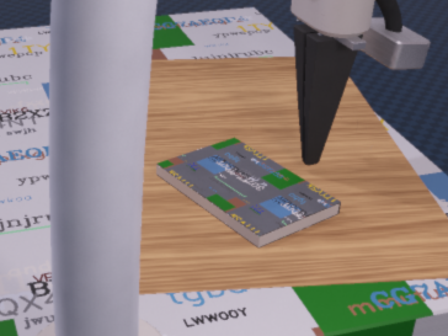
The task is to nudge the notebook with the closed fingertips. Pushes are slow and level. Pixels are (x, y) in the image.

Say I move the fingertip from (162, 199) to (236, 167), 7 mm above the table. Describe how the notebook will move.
It slides, and turns clockwise by about 35° (seen from above).
